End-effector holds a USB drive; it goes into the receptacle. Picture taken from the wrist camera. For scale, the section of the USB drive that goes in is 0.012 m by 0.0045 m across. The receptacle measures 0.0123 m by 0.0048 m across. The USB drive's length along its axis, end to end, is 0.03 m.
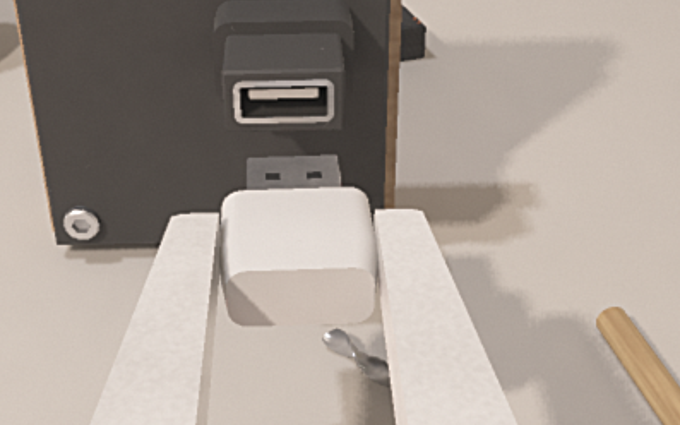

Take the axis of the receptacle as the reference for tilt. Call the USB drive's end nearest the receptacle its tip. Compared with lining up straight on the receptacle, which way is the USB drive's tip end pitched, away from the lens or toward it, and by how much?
Away from the lens, 2°
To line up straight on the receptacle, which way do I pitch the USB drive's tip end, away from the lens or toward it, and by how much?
Toward the lens, 2°
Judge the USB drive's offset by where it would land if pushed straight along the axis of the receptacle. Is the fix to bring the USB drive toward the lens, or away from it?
Toward the lens, 5 mm.
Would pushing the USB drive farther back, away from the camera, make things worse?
Yes
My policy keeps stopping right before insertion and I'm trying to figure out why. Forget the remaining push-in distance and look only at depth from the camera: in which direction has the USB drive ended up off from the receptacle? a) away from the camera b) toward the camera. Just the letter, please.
a
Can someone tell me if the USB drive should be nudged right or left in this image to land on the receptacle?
It should be nudged left.
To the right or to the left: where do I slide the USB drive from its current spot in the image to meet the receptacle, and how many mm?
To the left, 1 mm
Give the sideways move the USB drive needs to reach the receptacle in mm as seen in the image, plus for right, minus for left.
-1 mm
